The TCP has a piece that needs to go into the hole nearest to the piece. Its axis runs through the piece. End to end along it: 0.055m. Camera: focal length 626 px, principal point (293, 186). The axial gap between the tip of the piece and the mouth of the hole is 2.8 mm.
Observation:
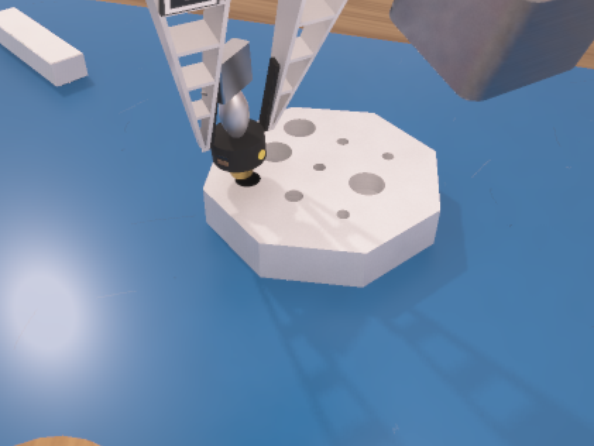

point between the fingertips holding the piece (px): (236, 136)
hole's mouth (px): (247, 178)
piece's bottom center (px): (241, 172)
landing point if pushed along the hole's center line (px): (242, 177)
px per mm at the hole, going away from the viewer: 1.5
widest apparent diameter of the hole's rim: 26 px
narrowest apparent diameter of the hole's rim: 16 px
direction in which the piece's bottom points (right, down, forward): [0.04, 0.76, 0.65]
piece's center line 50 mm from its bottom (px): (227, 63)

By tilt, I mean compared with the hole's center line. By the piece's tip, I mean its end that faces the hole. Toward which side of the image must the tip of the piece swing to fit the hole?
Left

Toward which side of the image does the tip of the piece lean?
Right
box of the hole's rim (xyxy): [234, 170, 260, 186]

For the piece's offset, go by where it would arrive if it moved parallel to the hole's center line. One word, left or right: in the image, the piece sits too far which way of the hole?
left

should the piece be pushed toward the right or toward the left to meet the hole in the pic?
toward the right
